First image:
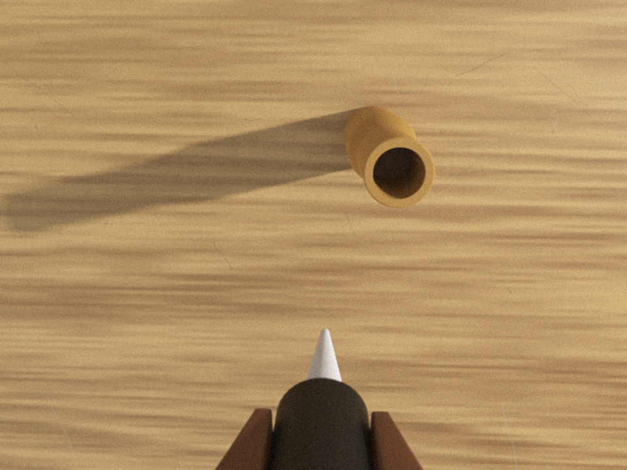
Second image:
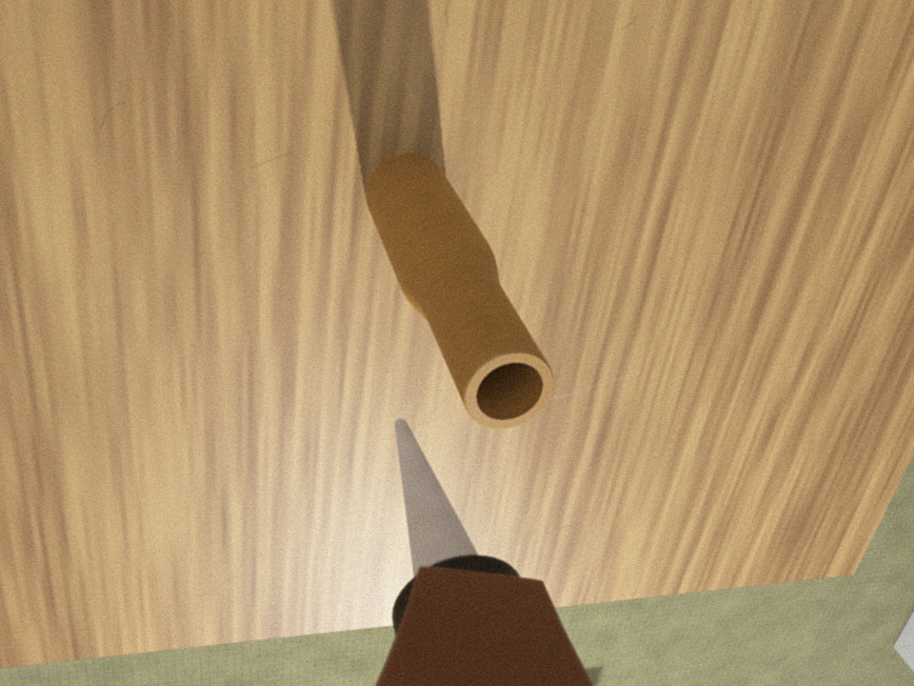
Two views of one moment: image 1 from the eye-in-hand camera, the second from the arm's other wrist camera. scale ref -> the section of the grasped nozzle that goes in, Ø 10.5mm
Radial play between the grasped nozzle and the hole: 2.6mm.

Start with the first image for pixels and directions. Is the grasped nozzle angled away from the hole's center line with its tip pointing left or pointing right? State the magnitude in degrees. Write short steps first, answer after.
Tip at (324, 332)
50 mm back along its center line: (320, 454)
If it were straight, that would be at (322, 454)
The difference has a component of 1.5 px left
At about 5.83 px/mm, that's 1.5 / 5.83 = 0.3 mm
Its rear end leans asin(0.3 / 50) = 0° that way
=> 0 degrees
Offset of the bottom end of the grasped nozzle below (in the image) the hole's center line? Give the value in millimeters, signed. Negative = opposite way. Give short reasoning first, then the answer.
Tip at (324, 332), hole at (399, 173)
Gap along the axis ≈ 37.9 mm
Pushed straight in, it lands at (326, 281)
Its miss has a component of 109.1 px down in the image
Scale that way ≈ 3.17 px/mm
Offset = 109.1 / 3.17 = 34.4 mm
=> +34.4
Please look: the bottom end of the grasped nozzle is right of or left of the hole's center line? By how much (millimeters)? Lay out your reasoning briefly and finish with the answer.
Tip at (324, 332), hole at (399, 173)
Gap along the axis ≈ 37.9 mm
Pushed straight in, it lands at (326, 281)
Its miss has a component of 70.5 px left
Scale that way ≈ 3.28 px/mm
Offset = 70.5 / 3.28 = 21.5 mm
=> 21.5 mm left
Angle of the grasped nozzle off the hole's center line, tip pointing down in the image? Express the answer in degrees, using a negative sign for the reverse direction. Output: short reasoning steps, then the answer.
Tip at (324, 332)
50 mm back along its center line: (320, 454)
If it were straight, that would be at (322, 454)
The difference has a component of 0.6 px down in the image
At about 5.07 px/mm, that's 0.6 / 5.07 = 0.1 mm
Its rear end leans asin(0.1 / 50) = 0° that way
=> 0
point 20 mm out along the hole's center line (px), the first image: (407, 185)
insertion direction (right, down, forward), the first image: [0.04, -0.26, 0.97]
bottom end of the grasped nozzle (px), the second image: (400, 423)
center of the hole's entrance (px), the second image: (509, 391)
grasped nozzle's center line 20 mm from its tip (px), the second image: (426, 504)
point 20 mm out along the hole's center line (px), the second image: (538, 447)
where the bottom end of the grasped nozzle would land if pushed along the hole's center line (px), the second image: (364, 311)
